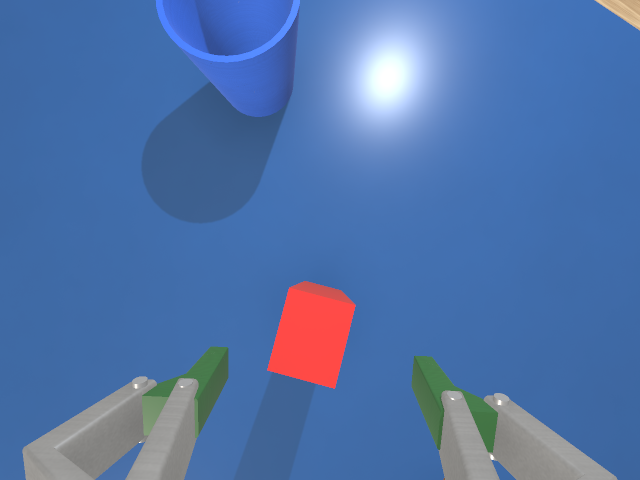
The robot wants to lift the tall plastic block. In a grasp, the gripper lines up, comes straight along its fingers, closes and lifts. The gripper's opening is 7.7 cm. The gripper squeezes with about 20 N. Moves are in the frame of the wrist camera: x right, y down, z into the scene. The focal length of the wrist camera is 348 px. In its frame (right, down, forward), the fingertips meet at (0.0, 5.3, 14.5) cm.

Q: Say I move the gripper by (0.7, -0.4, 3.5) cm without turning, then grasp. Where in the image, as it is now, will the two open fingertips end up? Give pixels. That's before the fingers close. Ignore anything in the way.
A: (260, 331) and (408, 337)

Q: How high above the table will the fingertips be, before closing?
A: 7.0 cm

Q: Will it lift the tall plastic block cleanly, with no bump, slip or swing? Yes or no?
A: Yes
